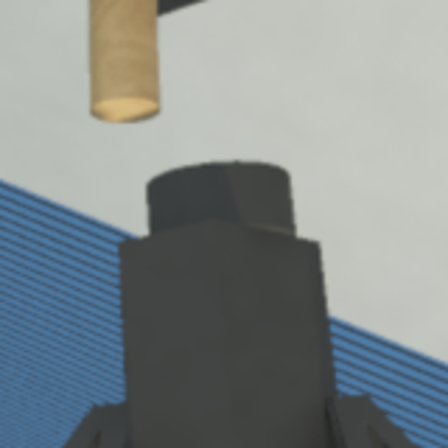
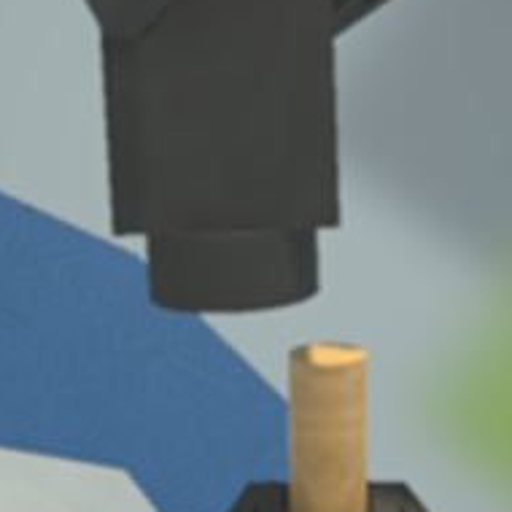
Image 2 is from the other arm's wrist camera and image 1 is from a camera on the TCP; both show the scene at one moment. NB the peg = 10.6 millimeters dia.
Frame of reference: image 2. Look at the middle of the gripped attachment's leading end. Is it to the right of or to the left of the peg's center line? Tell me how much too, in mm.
Left, 12.0 mm
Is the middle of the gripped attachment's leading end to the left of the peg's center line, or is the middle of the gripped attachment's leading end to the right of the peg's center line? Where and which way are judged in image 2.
Left
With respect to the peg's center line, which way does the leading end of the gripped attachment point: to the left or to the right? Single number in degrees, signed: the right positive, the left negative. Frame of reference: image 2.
1.9
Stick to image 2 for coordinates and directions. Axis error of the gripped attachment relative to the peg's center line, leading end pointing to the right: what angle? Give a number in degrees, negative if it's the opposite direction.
1.9
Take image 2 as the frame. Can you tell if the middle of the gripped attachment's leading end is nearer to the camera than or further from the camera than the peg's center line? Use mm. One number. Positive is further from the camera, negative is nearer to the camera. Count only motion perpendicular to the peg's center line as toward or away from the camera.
-7.1
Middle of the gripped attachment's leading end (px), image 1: (217, 180)
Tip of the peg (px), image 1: (125, 111)
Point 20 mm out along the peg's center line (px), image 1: (129, 245)
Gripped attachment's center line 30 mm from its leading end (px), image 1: (235, 390)
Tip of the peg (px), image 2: (327, 353)
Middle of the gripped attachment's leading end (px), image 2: (234, 294)
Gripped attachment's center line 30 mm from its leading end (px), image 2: (223, 54)
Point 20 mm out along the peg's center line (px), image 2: (326, 206)
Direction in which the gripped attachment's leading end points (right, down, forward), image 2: [0.04, 0.99, 0.10]
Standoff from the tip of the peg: 9.9 mm
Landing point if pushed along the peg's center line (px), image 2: (236, 370)
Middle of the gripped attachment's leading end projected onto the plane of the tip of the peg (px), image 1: (214, 118)
